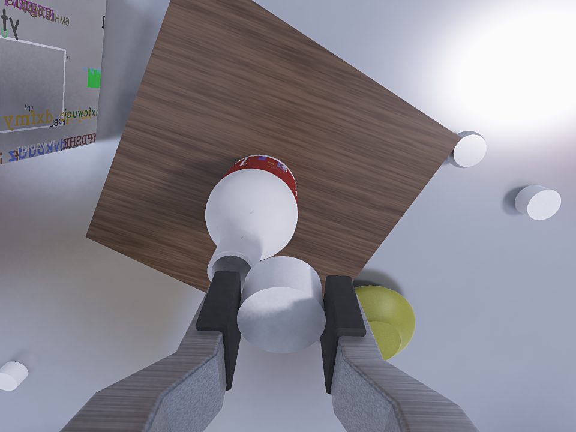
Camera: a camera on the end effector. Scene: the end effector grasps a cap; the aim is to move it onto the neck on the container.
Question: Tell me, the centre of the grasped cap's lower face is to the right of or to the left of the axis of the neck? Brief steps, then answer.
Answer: Leading end at (282, 287), neck at (232, 273)
Gap along the axis ≈ 7.5 mm
Pushed straight on, it lands at (283, 272)
Its miss has a component of 50.3 px right
Scale that way ≈ 3.46 px/mm
Offset = 50.3 / 3.46 = 14.5 mm
So: right

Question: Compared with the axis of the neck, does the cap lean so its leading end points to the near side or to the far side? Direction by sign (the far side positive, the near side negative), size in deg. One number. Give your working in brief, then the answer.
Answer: If it were straight, the cap would be seen about 34° from end-on
It's seen about 39° from end-on
Its back end leans 39 - 34 = 5° to the far side, so its leading end points to the near side
So: -5

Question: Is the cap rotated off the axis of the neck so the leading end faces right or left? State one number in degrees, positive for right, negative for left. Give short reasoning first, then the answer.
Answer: Leading end at (282, 287)
10 mm back along its center line: (281, 315)
If it were straight, that would be at (281, 312)
The difference has a component of 0.9 px right
At about 4.21 px/mm, that's 0.9 / 4.21 = 0.2 mm
Its back end leans asin(0.2 / 10) = 1° that way, so its leading end points left
So: -1

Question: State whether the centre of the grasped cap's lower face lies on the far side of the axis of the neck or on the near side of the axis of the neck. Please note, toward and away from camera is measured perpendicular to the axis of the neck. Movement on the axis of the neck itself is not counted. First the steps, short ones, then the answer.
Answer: Leading end at (282, 287), neck at (232, 273)
Gap along the axis ≈ 7.5 mm
Pushed straight on, it lands at (283, 272)
Its miss has a component of 10.4 px to the near side
Scale that way ≈ 2.97 px/mm
Offset = 10.4 / 2.97 = 3.5 mm
So: near side
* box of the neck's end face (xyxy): [207, 251, 256, 294]
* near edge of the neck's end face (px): (235, 251)
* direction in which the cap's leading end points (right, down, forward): [0.01, -0.44, 0.90]
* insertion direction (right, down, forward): [0.01, -0.36, 0.93]
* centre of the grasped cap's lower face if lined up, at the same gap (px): (226, 288)
